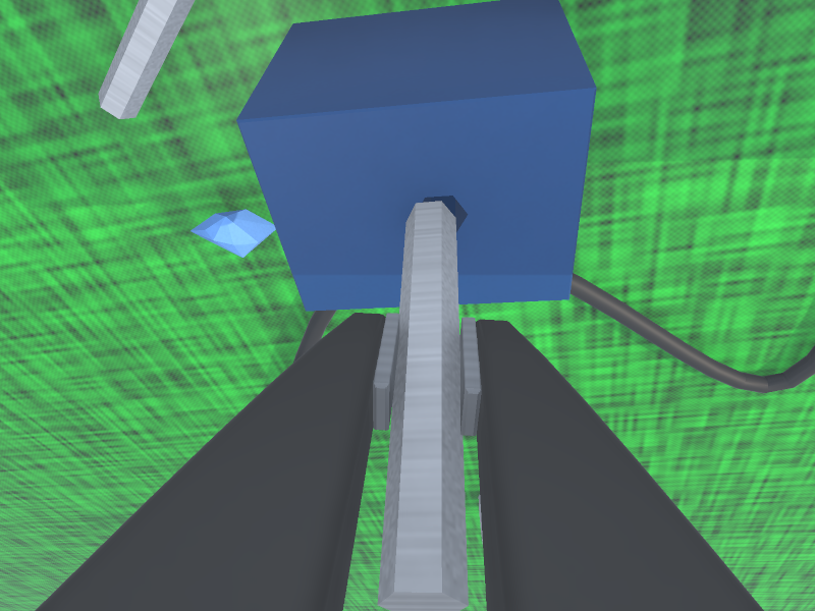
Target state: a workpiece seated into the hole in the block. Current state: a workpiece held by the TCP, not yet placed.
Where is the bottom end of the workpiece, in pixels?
(430, 219)
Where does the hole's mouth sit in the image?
(440, 216)
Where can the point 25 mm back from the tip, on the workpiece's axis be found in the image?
(428, 310)
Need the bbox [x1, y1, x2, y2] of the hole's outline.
[415, 195, 466, 235]
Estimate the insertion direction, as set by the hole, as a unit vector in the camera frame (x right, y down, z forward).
[0.06, -0.71, 0.70]
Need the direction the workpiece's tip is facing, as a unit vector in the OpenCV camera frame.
[0.04, -0.71, 0.70]
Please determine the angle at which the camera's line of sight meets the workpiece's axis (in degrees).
36
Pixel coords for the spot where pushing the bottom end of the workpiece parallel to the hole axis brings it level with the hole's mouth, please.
(430, 218)
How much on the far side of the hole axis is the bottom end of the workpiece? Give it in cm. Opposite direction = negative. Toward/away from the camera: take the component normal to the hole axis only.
0.0
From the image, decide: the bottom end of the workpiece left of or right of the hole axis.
left
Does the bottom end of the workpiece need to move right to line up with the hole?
yes
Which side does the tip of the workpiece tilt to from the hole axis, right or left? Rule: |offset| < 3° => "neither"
neither
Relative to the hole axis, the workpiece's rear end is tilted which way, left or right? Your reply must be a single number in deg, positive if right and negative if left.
1
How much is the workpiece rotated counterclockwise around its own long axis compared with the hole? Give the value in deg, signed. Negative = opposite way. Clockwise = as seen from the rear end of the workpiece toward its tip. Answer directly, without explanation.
1
